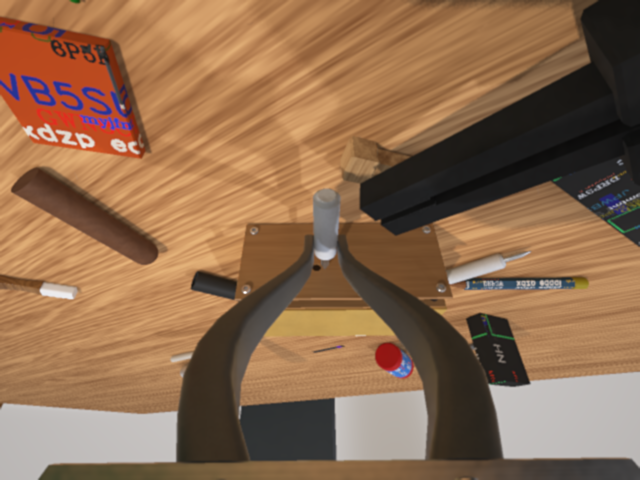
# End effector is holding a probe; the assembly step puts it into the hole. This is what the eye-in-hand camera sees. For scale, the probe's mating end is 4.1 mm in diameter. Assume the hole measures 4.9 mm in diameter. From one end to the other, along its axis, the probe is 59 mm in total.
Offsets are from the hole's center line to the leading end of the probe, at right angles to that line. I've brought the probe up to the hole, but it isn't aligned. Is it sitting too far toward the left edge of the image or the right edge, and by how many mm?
The right edge, 4.4 mm

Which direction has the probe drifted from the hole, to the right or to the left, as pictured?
It has drifted to the right.

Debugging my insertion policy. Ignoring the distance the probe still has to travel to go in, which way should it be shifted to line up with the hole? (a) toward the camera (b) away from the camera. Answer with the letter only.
b

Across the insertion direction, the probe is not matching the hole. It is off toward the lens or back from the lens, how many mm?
Toward the lens, 1.5 mm.
